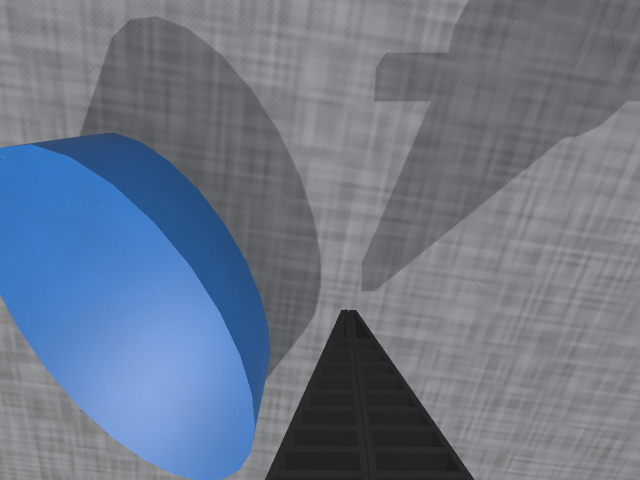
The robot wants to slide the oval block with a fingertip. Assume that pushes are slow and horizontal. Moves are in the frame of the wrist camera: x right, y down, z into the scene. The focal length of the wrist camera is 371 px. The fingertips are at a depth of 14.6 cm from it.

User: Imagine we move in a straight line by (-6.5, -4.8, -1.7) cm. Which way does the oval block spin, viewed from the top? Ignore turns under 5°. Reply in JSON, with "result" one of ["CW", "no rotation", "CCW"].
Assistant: {"result": "CCW"}
